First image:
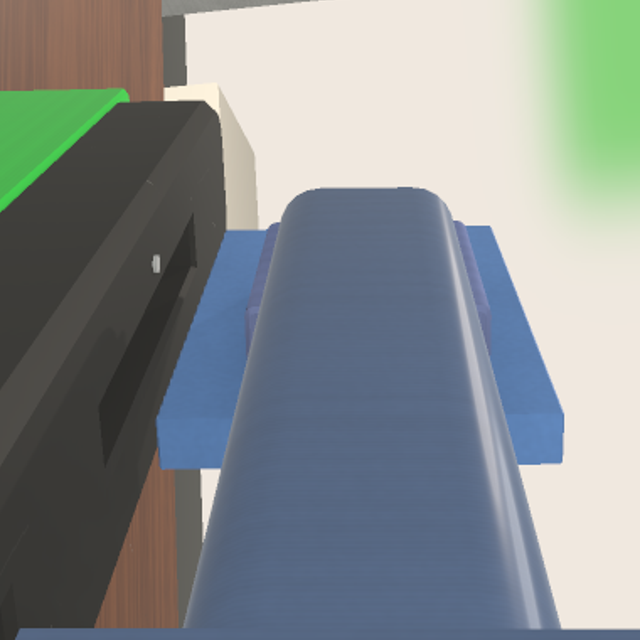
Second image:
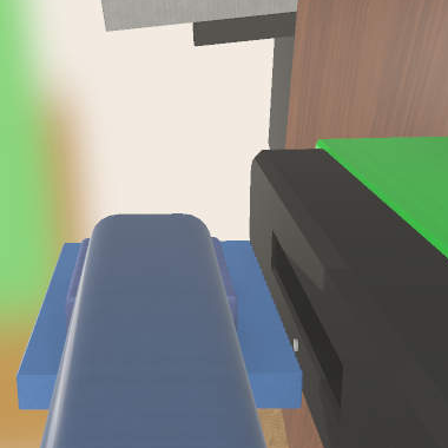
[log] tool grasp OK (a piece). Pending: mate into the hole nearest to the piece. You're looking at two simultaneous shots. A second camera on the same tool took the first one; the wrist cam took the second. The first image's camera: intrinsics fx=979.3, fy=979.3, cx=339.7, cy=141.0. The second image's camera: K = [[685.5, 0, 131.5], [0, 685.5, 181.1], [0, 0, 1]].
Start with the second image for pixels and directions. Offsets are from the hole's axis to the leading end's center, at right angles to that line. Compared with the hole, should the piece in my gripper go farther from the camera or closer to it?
It should go farther from the camera.
